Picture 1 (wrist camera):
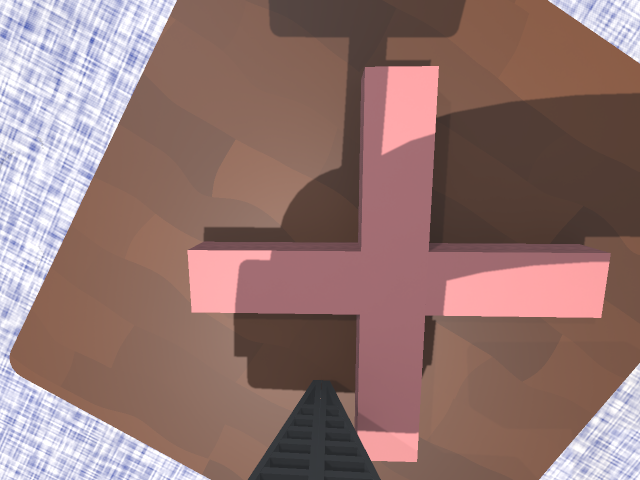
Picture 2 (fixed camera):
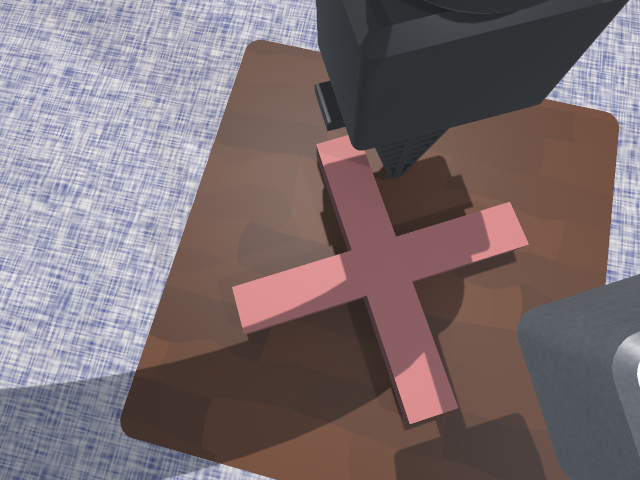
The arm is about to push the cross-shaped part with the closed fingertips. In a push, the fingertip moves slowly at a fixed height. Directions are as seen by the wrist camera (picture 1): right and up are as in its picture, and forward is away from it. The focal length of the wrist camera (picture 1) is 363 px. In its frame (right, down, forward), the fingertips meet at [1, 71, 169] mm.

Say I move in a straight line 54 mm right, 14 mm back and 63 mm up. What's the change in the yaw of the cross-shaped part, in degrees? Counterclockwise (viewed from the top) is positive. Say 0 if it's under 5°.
27

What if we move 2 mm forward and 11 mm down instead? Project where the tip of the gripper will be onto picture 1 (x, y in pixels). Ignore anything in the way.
[321, 414]
